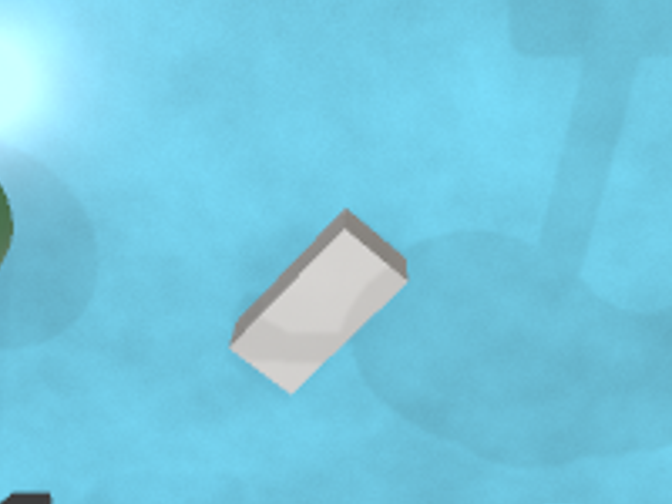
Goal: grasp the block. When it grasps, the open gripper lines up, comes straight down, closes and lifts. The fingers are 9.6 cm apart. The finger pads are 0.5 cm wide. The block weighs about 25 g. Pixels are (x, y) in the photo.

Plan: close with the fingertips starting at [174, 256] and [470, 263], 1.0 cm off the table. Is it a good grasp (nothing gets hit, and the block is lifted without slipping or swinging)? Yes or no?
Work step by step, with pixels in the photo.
Way in: clear.
The fingers overlap it by 0.8 cm from their tips.
They meet a corner or a slope.
That's too steep for friction to hold.
Answer: No
